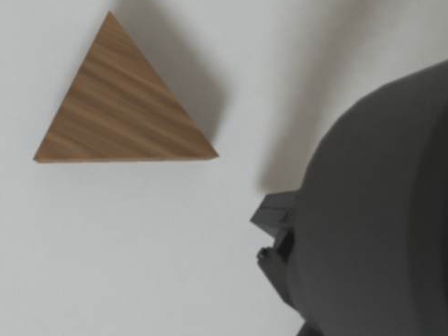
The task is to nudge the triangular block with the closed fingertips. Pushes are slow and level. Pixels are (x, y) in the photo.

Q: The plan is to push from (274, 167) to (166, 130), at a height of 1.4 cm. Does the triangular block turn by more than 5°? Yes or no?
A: Yes
